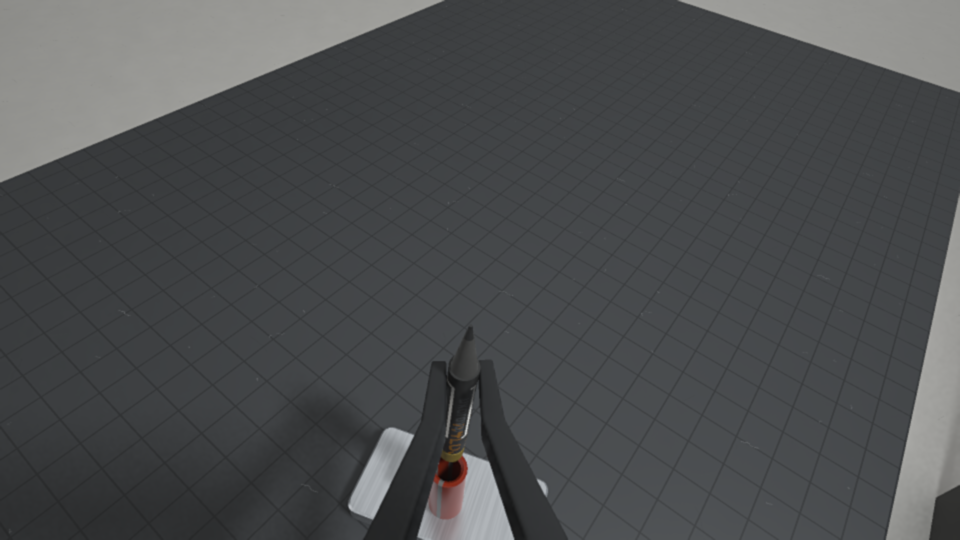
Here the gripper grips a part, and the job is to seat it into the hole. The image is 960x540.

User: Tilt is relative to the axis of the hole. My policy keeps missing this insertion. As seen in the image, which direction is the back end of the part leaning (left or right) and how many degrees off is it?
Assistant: Right, 2 degrees
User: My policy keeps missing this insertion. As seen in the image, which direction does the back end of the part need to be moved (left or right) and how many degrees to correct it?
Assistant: Left, 2 degrees
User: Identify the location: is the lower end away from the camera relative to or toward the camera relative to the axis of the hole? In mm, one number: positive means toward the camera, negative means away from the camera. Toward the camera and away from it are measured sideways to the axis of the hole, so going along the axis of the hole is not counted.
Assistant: -5.6
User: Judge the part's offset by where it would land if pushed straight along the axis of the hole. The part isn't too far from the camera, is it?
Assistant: Yes, it is.
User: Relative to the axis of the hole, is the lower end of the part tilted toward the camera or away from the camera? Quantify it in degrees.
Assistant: Away, 3°
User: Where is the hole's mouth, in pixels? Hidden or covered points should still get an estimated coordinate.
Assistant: [448, 467]
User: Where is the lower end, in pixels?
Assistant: [451, 450]
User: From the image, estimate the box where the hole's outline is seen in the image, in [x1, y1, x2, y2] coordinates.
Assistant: [435, 455, 461, 480]
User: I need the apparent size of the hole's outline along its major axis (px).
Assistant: 26 px
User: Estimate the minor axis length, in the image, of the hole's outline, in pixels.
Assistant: 25 px
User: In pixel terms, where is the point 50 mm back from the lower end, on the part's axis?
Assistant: [460, 393]
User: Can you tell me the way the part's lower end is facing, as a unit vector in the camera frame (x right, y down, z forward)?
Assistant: [-0.10, 0.64, 0.77]
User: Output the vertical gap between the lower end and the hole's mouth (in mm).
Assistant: 3.8 mm
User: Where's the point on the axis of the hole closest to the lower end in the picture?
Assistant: [448, 463]
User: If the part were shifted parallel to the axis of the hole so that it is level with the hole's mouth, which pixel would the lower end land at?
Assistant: [450, 454]
